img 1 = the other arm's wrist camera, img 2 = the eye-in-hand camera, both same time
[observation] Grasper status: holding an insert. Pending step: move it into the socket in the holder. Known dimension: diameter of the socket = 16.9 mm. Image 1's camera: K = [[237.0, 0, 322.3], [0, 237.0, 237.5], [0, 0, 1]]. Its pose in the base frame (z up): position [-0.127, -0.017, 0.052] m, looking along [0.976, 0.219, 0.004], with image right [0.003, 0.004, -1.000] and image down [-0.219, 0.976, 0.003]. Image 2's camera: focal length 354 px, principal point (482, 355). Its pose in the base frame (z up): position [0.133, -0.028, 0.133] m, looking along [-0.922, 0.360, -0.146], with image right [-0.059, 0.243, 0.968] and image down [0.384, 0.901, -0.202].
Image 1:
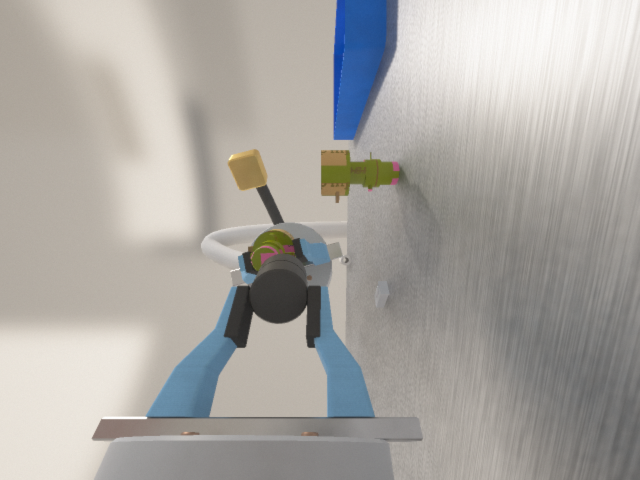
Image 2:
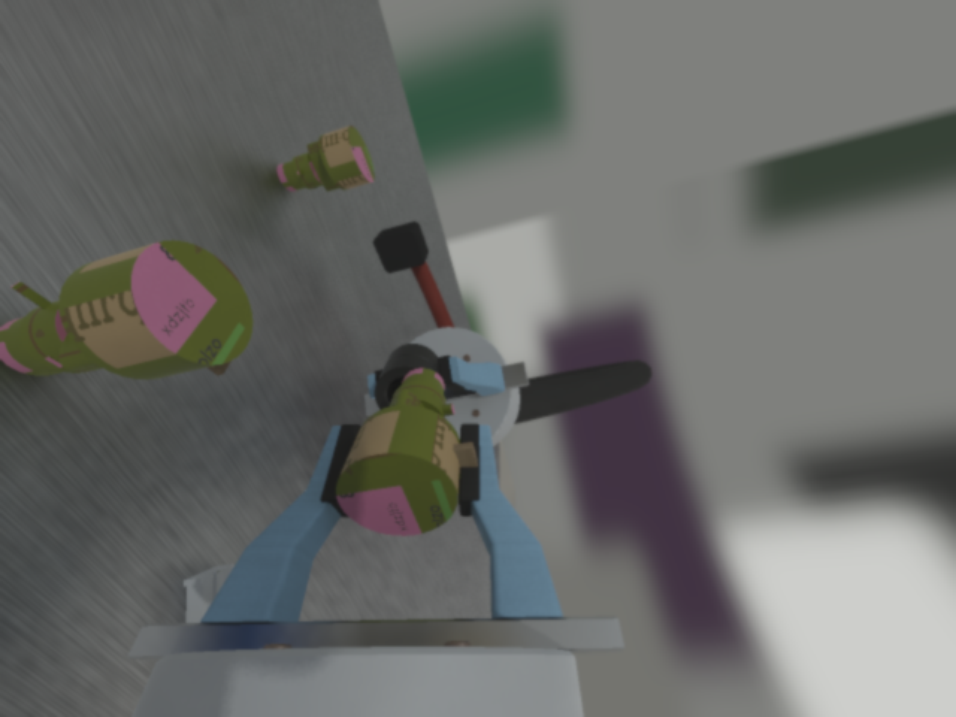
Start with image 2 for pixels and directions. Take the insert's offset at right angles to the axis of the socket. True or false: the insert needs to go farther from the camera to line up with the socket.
True
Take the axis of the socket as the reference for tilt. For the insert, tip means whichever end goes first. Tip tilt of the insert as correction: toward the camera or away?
As correction, the tip should be tilted 6° away from the camera.
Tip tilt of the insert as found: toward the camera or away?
As found, the tip is tilted 6° toward the camera.
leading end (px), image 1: (264, 260)
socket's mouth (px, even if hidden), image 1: (282, 276)
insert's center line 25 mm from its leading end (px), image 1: (271, 253)
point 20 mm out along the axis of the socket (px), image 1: (284, 266)
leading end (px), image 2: (423, 385)
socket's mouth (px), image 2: (406, 395)
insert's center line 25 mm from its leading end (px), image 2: (414, 426)
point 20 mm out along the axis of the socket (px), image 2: (398, 421)
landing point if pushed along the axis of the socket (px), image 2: (426, 374)
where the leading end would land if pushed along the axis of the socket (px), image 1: (262, 264)
